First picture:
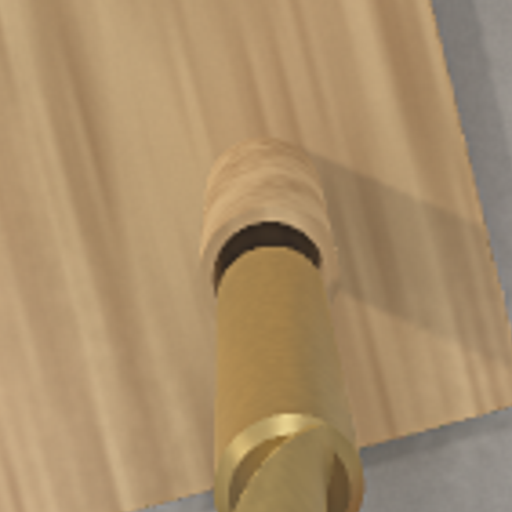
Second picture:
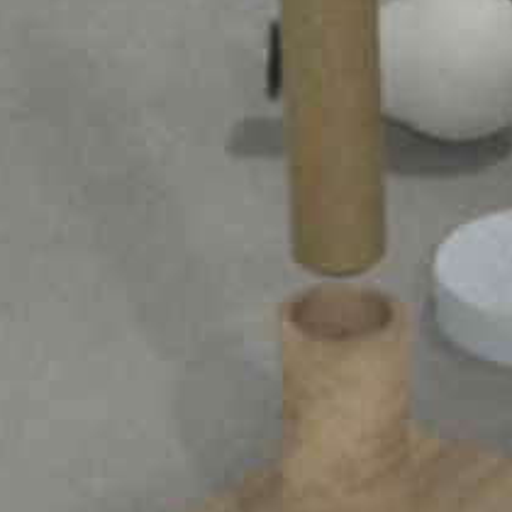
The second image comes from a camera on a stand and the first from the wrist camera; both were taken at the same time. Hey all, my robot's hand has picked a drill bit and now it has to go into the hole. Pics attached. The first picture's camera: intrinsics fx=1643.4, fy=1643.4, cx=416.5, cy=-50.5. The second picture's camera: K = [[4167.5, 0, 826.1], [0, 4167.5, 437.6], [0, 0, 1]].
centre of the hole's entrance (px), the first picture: (269, 276)
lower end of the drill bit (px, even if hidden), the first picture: (271, 296)
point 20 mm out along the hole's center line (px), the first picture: (272, 332)
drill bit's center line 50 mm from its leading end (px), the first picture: (288, 484)
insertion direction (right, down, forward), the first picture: [-0.11, -0.08, 0.99]
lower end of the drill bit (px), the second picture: (338, 258)
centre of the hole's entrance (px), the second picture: (341, 314)
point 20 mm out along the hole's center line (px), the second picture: (336, 168)
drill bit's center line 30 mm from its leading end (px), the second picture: (330, 32)
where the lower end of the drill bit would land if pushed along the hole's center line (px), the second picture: (340, 314)
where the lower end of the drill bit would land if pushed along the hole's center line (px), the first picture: (270, 276)
